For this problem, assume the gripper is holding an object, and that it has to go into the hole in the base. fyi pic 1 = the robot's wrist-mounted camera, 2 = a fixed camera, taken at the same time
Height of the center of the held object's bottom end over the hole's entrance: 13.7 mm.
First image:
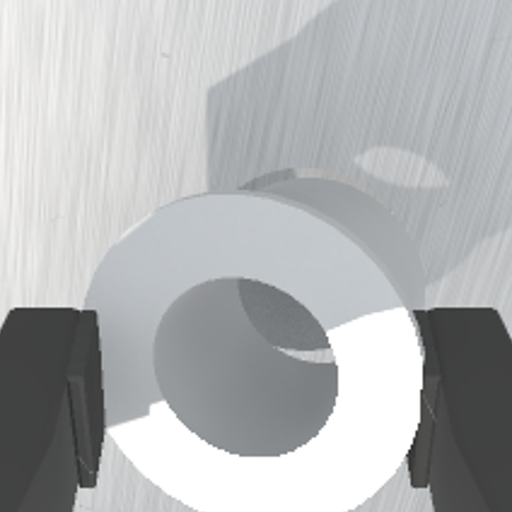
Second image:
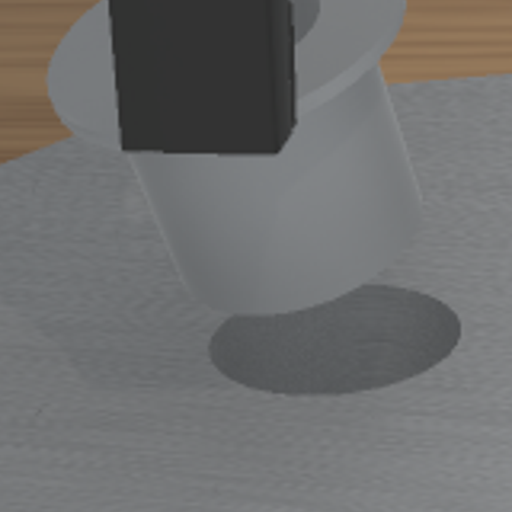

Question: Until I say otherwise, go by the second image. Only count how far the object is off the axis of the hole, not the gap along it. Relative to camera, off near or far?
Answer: Far
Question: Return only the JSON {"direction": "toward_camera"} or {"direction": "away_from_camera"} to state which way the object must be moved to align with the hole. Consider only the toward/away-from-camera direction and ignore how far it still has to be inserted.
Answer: {"direction": "toward_camera"}
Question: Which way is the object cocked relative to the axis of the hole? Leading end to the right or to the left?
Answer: right
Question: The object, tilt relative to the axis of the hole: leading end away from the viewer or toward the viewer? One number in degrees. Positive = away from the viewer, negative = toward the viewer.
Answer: 13
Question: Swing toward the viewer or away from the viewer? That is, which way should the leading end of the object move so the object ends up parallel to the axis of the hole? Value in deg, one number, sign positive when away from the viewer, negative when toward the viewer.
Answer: -13
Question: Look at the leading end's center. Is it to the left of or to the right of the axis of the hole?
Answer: left
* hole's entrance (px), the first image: (303, 264)
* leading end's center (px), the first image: (314, 287)
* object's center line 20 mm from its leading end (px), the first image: (271, 338)
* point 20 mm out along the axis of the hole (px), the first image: (299, 332)
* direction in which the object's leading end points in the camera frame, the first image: [0.32, -0.40, 0.86]
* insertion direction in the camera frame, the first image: [0.07, -0.56, 0.82]
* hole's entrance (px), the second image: (335, 336)
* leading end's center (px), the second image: (300, 231)
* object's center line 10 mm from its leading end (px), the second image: (276, 168)
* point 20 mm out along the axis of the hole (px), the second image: (322, 190)
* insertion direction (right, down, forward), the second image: [0.03, 0.93, 0.37]
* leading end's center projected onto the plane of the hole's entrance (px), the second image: (309, 330)
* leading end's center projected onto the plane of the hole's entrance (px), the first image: (316, 242)
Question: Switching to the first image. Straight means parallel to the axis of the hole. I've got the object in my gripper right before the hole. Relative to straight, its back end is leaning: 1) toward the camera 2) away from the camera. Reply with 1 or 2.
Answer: 1
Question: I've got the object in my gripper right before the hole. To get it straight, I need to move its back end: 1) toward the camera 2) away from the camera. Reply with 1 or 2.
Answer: 2
